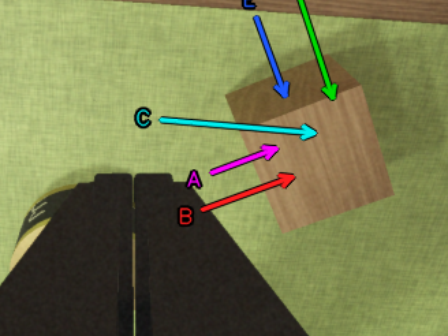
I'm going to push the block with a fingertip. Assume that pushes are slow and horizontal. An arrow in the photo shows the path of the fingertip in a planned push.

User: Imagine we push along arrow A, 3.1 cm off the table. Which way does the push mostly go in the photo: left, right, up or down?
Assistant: right

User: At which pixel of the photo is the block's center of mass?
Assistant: [305, 142]

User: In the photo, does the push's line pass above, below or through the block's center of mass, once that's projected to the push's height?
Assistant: Above it

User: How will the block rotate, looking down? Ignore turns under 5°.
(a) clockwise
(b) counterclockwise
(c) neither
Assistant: a
